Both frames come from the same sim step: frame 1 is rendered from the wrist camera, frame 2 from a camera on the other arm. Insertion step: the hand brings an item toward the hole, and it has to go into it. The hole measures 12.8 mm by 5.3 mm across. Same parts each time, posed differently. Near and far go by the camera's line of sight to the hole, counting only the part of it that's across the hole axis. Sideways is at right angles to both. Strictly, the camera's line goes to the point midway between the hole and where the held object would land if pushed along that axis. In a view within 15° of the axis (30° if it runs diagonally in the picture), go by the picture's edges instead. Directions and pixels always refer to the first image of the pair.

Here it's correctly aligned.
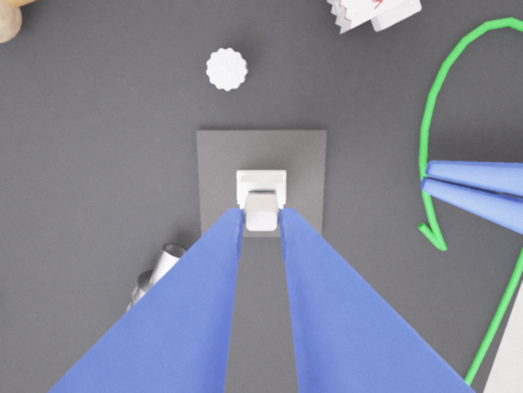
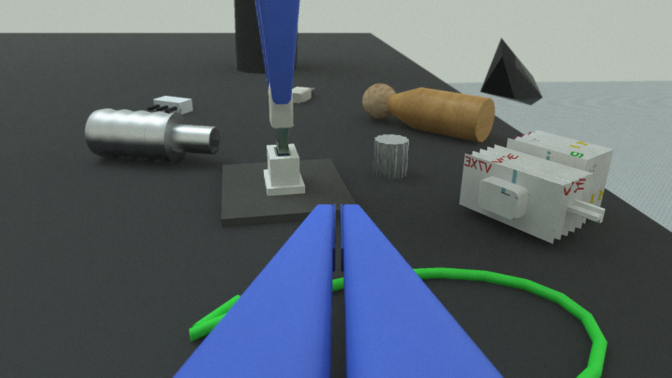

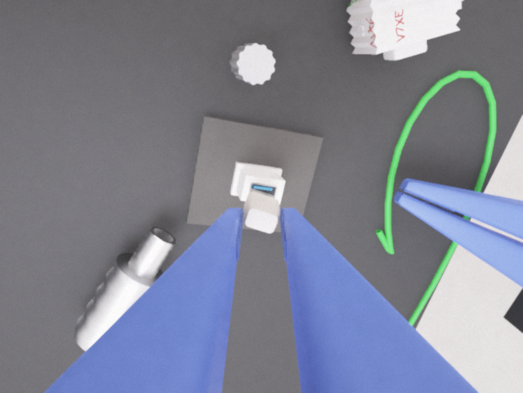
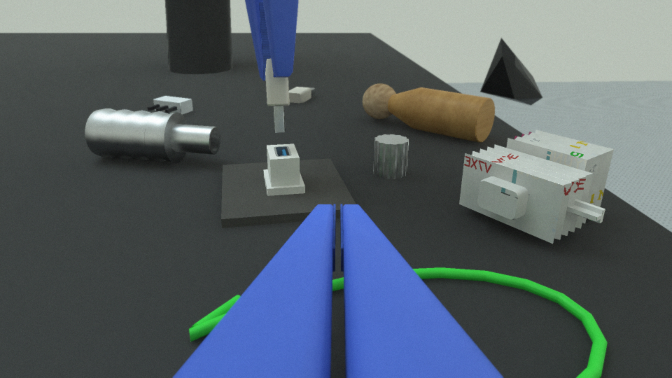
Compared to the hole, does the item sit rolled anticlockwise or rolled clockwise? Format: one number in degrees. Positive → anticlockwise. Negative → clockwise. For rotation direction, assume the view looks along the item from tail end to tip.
-7
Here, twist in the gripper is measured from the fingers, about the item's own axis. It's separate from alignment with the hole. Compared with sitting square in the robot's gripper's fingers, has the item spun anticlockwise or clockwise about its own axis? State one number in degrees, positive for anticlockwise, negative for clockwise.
-19
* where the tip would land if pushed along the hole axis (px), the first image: [257, 190]
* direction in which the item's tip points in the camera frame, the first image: [0.00, -0.30, 0.95]

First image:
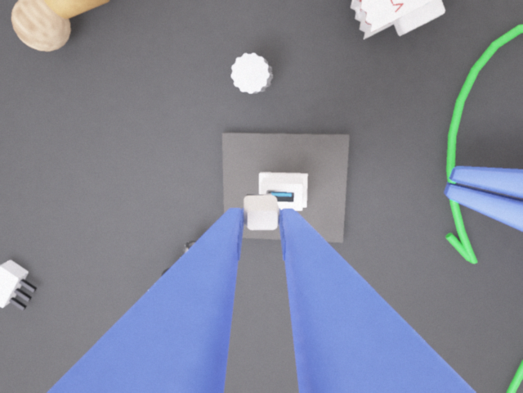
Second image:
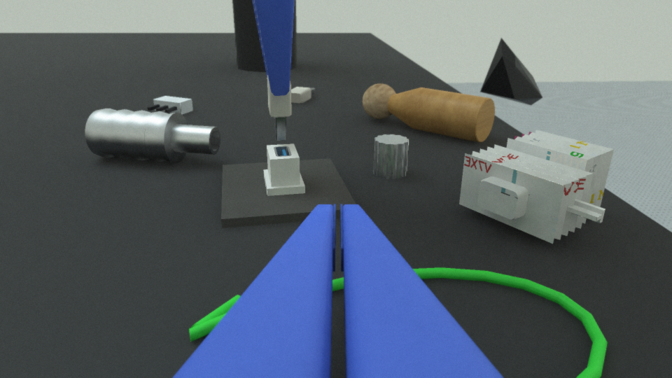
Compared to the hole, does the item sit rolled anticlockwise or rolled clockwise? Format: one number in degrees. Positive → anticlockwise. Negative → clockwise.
0
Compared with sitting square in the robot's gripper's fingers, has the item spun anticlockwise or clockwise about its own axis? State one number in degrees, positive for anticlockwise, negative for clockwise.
0
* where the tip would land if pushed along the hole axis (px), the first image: [260, 195]
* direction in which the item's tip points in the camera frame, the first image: [-0.05, -0.26, 0.96]

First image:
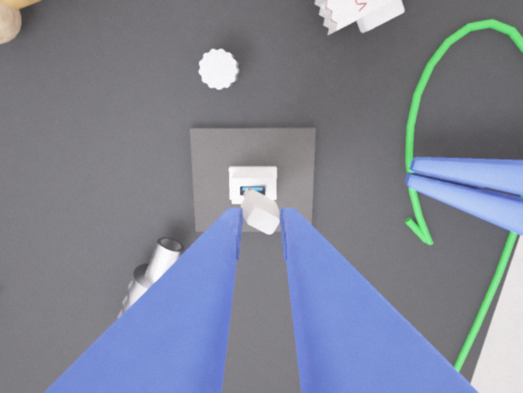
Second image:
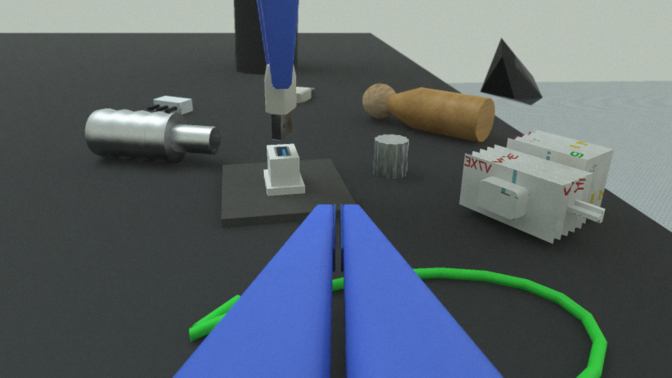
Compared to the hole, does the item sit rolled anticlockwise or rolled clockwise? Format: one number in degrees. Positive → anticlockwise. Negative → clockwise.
-30
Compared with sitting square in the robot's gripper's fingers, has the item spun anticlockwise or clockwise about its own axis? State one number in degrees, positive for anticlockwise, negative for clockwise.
-30
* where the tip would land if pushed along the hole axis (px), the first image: [256, 191]
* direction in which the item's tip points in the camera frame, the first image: [-0.10, -0.30, 0.95]

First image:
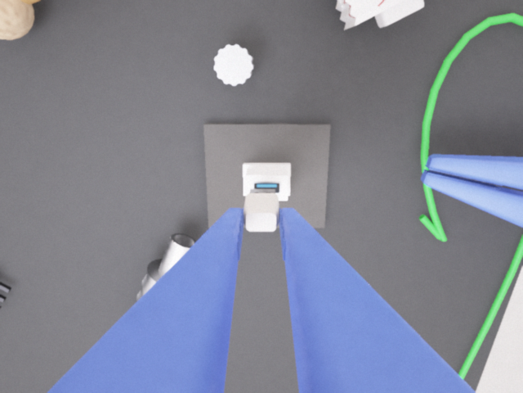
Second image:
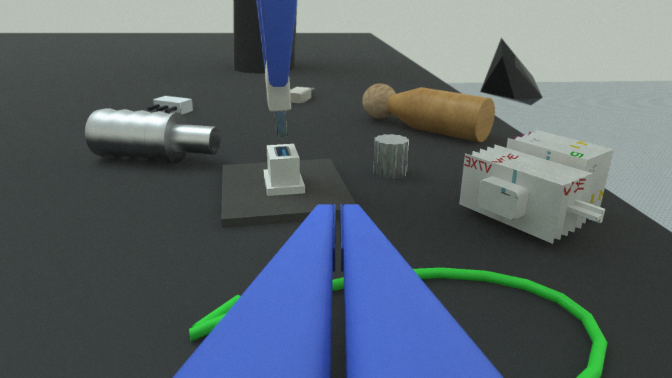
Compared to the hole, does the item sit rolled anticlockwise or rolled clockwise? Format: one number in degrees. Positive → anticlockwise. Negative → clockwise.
0
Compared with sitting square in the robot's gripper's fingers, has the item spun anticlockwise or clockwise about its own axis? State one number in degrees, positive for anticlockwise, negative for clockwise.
0
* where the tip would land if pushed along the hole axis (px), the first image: [262, 188]
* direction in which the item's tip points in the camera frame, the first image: [0.02, -0.36, 0.93]
